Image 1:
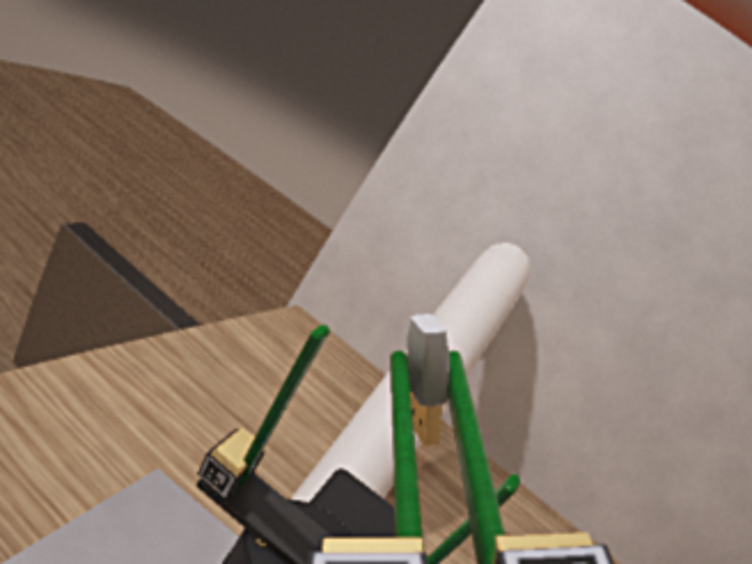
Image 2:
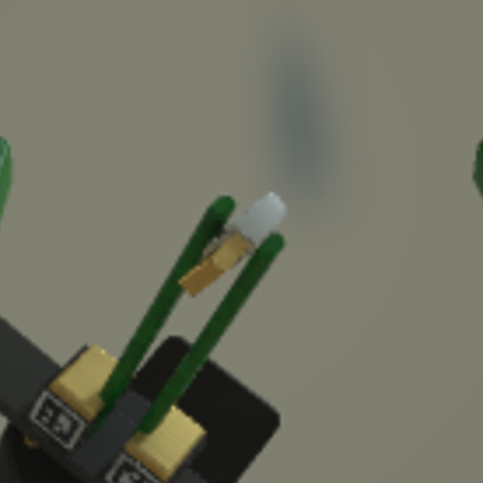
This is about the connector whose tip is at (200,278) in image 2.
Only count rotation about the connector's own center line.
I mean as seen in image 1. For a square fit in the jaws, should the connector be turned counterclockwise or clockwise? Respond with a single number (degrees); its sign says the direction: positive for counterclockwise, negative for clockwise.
-16
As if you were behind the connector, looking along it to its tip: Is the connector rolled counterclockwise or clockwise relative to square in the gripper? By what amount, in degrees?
Counterclockwise, 16 degrees
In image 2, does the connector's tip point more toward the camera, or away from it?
Toward
